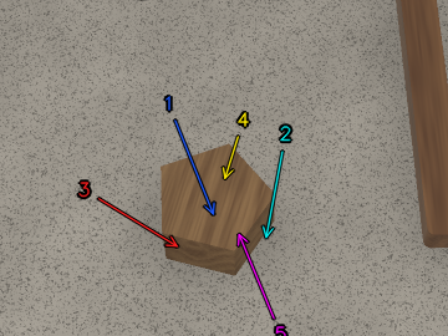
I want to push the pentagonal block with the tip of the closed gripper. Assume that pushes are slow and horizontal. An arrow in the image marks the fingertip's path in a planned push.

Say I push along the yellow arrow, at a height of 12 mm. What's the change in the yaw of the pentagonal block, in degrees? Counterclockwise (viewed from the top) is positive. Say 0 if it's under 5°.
0
